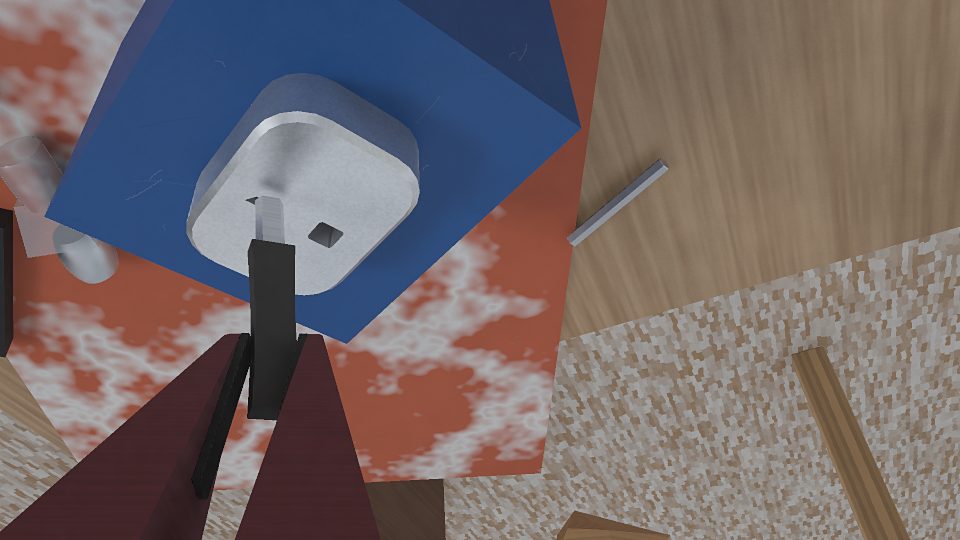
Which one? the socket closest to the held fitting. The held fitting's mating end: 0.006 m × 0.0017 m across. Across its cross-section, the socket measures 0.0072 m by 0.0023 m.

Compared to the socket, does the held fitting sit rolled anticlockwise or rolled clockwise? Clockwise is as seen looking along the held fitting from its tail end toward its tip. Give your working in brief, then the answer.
Across its tip, its midline runs from x=256, y=197 to x=284, y=201
Matched to the socket, that would run from x=257, y=194 to x=282, y=204
So it's rolled about 16° anticlockwise
=> anticlockwise

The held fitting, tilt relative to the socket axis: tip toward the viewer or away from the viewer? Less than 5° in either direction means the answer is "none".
none

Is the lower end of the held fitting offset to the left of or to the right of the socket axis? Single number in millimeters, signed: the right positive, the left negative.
+1.4

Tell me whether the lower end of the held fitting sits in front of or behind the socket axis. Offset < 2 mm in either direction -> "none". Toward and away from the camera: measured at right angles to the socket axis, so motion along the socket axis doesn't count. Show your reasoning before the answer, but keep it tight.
Tip at x=270, y=199, socket at x=262, y=204
Gap along the axis ≈ 2.0 mm
Pushed straight in, it lands at x=271, y=193
Its miss has a component of 12.5 px toward the viewer
Scale that way ≈ 3.44 px/mm
Offset = 12.5 / 3.44 = 3.6 mm
=> in front

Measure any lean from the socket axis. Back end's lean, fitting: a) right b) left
a

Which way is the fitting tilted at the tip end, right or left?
Left
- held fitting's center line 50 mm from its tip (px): x=274, y=404
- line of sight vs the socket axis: 43°
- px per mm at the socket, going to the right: 4.8
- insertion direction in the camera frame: [-0.07, -0.73, 0.68]
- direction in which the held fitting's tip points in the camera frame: [-0.18, -0.76, 0.62]
